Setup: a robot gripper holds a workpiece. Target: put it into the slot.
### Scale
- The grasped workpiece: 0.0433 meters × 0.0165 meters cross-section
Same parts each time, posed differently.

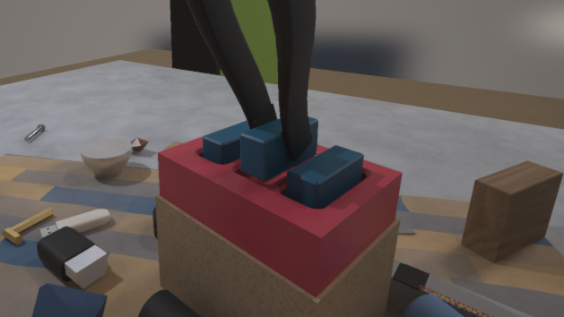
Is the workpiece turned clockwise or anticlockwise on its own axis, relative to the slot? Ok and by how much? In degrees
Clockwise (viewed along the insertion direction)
Clockwise, 1.0 degrees
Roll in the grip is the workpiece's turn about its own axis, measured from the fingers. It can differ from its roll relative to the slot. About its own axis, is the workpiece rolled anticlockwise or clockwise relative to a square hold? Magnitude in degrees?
Clockwise, 0.9 degrees
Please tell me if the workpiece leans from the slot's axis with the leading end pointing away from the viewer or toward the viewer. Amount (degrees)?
Toward, 0.7 degrees
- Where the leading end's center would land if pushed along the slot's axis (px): (279, 168)

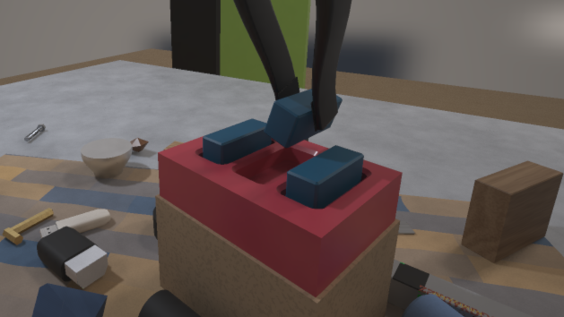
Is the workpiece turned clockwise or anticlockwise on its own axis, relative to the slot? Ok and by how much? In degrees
0.0 degrees
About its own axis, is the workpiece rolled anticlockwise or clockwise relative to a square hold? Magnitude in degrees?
0.0 degrees
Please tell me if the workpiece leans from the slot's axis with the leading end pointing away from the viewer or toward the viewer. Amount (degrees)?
Away, 10.6 degrees
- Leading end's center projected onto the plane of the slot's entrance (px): (296, 151)

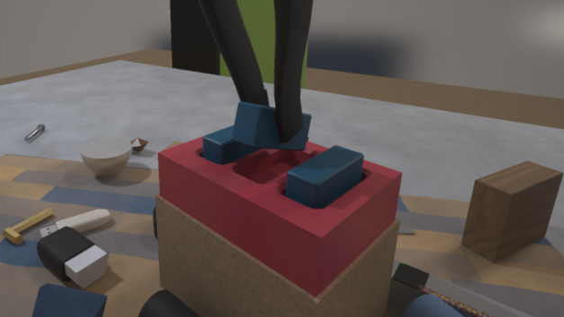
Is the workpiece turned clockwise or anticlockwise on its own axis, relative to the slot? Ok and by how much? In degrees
Clockwise, 3.0 degrees
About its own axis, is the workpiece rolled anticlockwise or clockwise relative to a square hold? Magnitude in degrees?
Clockwise, 3.5 degrees
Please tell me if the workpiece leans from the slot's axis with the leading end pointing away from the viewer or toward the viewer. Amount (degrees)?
Toward, 17.4 degrees
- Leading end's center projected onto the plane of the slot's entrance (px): (268, 163)

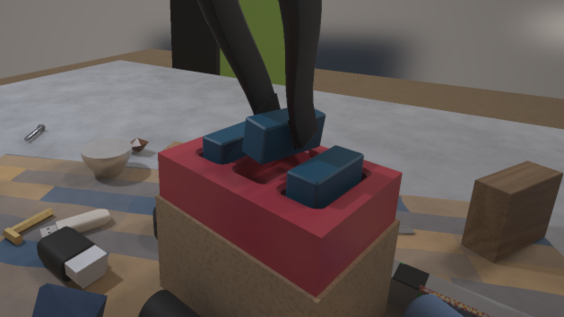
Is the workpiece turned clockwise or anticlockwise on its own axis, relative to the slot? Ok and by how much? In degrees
Clockwise, 9.4 degrees
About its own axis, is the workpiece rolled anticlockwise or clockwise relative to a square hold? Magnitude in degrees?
Clockwise, 8.6 degrees
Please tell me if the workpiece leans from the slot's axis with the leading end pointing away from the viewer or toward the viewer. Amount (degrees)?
Away, 3.7 degrees
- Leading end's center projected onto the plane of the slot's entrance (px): (281, 159)

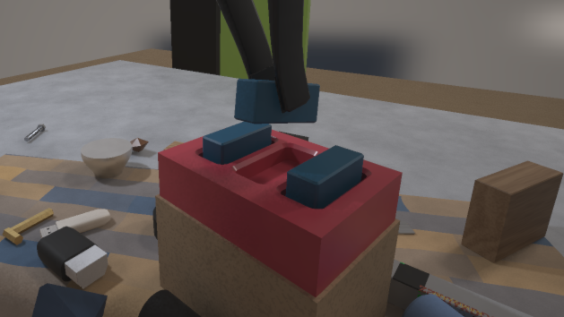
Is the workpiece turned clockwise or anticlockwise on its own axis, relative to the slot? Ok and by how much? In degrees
Clockwise, 10.4 degrees
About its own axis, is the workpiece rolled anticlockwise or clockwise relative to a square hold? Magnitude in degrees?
0.0 degrees
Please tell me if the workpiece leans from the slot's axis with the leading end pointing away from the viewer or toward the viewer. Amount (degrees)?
Toward, 13.4 degrees
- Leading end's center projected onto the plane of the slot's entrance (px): (274, 164)

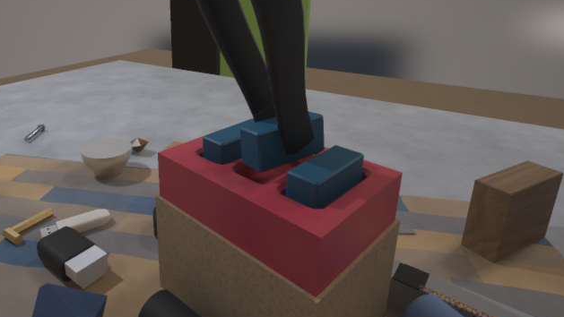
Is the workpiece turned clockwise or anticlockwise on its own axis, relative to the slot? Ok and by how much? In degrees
Clockwise, 13.4 degrees
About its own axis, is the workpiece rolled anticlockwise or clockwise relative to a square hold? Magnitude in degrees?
Anticlockwise, 0.1 degrees
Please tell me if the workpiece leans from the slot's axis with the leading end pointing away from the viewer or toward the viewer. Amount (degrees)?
Toward, 2.8 degrees
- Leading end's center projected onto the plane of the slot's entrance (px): (283, 163)

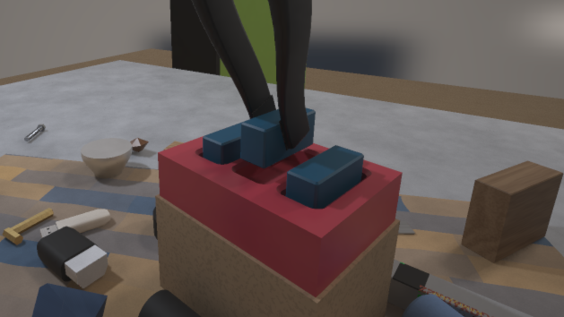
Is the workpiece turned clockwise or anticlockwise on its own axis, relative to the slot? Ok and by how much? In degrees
0.0 degrees
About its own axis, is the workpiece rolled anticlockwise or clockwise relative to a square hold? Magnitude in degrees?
0.0 degrees
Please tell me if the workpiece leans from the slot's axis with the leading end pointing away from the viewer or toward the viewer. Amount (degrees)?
0.0 degrees
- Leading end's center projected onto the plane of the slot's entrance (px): (277, 161)

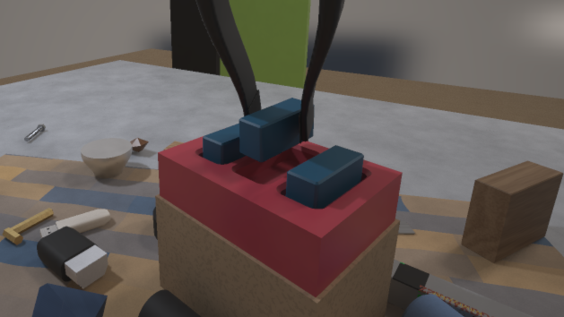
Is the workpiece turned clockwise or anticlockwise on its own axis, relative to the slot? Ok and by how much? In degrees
Clockwise, 3.6 degrees
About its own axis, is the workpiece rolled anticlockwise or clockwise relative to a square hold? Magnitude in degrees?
Clockwise, 25.2 degrees
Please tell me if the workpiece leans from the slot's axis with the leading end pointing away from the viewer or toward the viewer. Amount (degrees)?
Away, 3.3 degrees
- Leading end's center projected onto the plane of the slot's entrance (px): (277, 155)
